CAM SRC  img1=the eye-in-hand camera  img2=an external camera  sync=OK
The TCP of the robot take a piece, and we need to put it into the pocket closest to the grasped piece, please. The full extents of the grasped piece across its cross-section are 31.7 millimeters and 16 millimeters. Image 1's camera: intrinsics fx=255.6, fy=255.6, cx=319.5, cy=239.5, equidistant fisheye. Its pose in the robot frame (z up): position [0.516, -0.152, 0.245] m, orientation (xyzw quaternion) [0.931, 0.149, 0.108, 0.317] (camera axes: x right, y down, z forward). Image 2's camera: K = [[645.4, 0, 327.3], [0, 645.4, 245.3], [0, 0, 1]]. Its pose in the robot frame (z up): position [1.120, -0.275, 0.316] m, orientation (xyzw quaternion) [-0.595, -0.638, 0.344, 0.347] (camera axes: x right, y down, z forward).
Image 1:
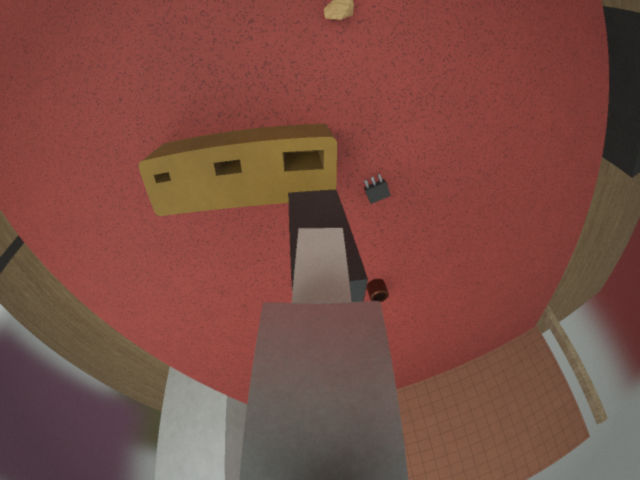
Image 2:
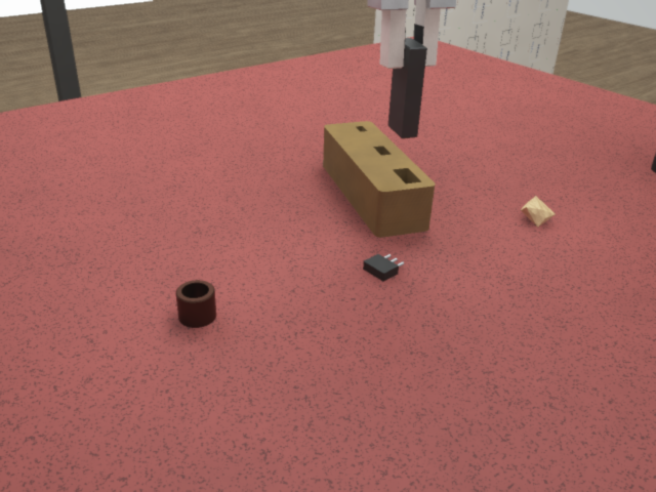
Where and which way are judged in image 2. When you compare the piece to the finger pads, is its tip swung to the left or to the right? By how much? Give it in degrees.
right, 0.6°

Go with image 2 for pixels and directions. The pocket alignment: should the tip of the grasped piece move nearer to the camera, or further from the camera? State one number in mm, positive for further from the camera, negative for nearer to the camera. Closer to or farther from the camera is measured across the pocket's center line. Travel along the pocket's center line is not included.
7.7

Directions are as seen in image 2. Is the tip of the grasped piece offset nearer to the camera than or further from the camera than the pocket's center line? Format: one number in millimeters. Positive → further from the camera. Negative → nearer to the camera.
-7.7

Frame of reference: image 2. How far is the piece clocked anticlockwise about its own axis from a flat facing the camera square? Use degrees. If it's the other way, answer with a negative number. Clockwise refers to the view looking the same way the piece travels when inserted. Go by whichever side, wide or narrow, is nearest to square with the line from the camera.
25.7

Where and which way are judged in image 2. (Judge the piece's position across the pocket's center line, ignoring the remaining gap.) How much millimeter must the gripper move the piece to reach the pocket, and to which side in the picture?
8.5 mm to the right

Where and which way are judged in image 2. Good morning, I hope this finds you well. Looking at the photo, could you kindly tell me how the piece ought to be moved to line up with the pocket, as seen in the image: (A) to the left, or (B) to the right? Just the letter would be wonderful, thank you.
B

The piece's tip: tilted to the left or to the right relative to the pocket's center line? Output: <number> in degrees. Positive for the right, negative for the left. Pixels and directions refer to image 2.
0.2

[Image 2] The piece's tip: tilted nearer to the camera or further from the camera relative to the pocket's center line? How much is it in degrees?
further, 0.7°

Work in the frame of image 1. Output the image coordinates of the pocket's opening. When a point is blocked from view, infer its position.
(303, 160)

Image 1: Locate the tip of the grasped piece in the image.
(312, 200)

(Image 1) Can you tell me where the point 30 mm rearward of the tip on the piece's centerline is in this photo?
(317, 226)

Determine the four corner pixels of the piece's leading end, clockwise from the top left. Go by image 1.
(289, 193), (334, 189), (334, 207), (291, 211)

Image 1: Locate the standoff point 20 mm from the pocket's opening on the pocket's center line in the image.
(305, 170)

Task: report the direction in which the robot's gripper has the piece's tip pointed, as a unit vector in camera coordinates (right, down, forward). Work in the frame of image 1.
[-0.12, -0.63, 0.77]

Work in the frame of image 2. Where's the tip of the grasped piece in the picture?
(402, 132)

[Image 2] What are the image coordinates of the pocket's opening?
(406, 175)

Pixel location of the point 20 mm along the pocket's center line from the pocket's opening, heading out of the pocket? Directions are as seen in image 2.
(408, 156)

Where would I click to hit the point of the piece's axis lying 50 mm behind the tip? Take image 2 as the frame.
(407, 78)

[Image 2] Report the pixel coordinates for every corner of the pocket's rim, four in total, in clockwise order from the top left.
(392, 169), (408, 167), (422, 182), (405, 183)

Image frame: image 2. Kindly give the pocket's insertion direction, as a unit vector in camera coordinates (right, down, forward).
[-0.03, 0.85, 0.52]

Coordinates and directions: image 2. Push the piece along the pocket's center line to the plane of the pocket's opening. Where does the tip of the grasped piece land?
(397, 178)

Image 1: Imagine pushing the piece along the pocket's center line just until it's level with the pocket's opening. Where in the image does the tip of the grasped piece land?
(308, 172)
